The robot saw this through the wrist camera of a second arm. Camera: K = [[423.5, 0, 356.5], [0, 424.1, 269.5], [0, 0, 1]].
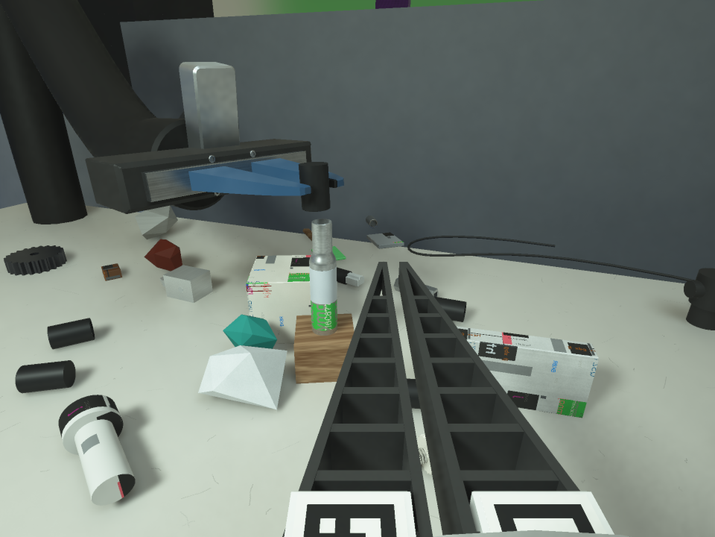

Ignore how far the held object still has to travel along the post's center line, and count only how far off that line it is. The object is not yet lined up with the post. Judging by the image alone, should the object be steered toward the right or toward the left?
Toward the right
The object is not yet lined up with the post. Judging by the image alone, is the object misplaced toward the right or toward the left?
Toward the left
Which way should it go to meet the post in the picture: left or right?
Right
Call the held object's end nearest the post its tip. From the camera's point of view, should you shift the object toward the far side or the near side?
The near side
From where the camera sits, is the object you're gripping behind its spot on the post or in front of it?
Behind
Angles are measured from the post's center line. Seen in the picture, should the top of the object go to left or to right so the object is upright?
right
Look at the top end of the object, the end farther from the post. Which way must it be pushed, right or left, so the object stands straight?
Right
